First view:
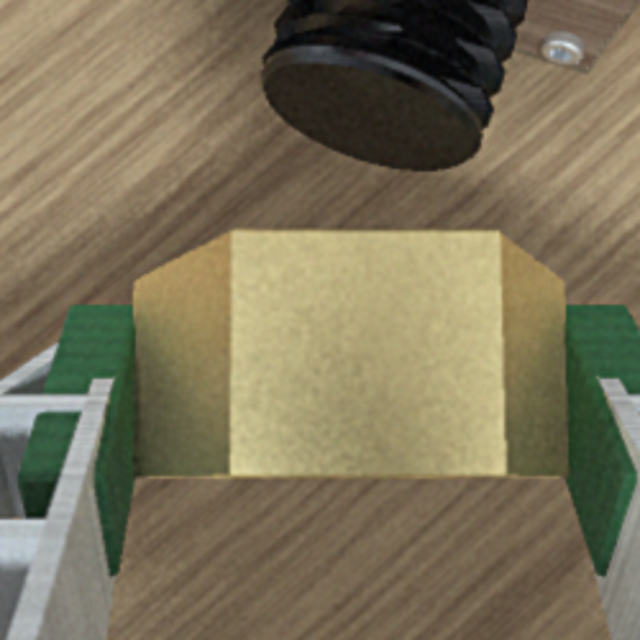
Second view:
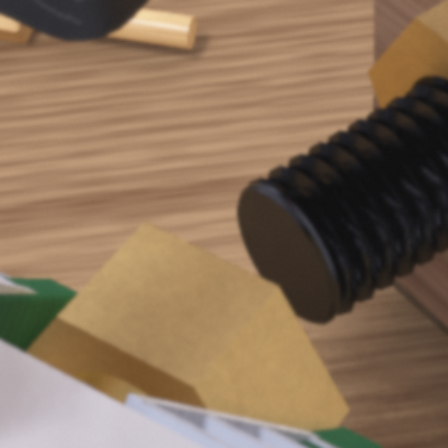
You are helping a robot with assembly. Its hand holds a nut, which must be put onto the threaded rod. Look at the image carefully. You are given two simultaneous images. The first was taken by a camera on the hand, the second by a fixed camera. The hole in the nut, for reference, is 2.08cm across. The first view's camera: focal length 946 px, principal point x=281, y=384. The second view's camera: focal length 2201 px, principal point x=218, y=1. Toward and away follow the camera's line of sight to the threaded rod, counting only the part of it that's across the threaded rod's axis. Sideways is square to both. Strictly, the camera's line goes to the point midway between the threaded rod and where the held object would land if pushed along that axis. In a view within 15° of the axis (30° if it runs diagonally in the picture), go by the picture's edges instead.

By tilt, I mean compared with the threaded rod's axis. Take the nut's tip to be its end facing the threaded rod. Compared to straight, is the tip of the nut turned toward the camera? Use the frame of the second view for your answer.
No
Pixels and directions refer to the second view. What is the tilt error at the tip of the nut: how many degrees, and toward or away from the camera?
11° away from the camera
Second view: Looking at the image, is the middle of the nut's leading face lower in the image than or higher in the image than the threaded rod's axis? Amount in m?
Lower, 0.0046 m
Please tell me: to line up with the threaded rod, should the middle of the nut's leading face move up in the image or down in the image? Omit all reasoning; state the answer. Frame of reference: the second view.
Up
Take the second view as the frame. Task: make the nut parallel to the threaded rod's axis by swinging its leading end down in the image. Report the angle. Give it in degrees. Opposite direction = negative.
15
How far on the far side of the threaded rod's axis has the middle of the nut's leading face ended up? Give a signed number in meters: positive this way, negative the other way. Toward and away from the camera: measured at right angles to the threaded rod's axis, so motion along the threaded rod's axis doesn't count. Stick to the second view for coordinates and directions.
0.0018
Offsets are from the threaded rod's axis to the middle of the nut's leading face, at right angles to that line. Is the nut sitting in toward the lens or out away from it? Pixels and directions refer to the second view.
out
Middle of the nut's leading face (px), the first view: x=349, y=278
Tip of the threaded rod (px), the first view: x=366, y=121
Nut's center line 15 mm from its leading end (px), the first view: x=350, y=453
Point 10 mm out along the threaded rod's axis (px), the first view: x=329, y=233
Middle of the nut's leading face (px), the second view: x=218, y=341
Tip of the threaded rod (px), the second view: x=282, y=257
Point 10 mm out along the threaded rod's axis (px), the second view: x=216, y=297
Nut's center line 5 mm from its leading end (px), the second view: x=194, y=369
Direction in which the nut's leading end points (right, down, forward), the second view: [0.56, -0.57, 0.60]
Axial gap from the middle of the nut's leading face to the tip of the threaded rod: 0.0121 m
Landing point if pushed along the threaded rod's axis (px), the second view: x=297, y=292
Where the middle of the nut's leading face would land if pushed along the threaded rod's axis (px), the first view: x=392, y=149
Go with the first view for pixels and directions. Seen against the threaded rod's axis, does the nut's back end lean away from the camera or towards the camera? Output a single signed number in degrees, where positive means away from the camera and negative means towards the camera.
0
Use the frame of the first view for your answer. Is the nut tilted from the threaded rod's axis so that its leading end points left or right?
Left
